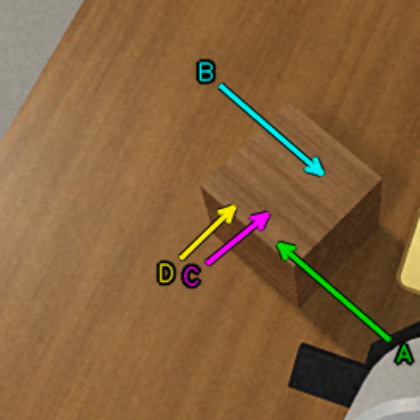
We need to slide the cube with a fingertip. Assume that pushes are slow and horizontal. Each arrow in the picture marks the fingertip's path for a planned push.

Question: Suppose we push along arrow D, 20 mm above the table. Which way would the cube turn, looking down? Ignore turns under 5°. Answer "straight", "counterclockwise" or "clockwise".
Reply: clockwise
